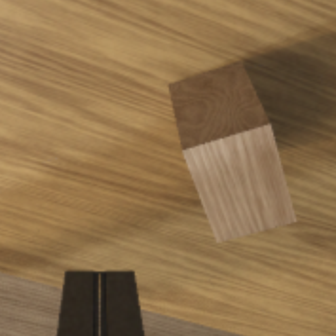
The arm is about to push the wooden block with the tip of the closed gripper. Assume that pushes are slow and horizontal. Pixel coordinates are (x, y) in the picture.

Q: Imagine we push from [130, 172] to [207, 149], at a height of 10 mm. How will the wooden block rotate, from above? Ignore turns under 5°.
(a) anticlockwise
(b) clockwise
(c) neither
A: a
